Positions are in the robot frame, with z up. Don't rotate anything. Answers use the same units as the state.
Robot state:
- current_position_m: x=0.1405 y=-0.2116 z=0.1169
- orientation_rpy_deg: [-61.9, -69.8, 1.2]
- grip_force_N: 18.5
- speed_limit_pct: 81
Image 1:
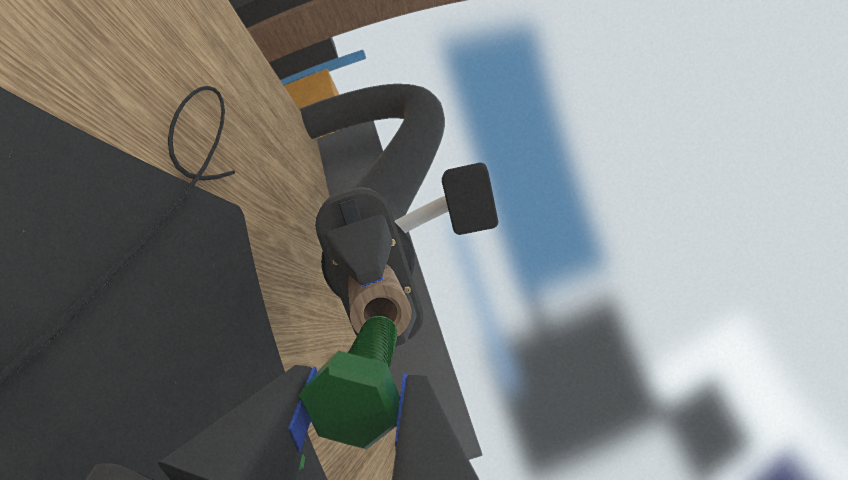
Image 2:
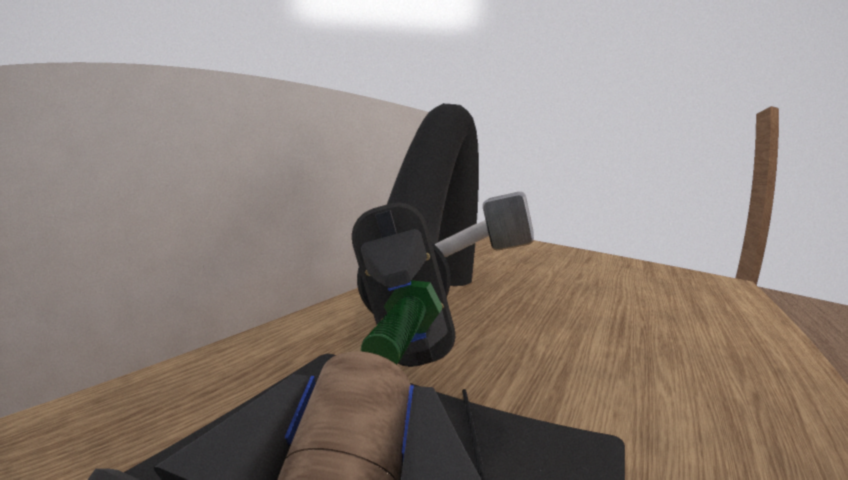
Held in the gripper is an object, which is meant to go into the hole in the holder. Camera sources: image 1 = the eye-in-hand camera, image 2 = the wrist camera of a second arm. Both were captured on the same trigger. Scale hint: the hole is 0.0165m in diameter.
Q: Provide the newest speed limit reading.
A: 81%
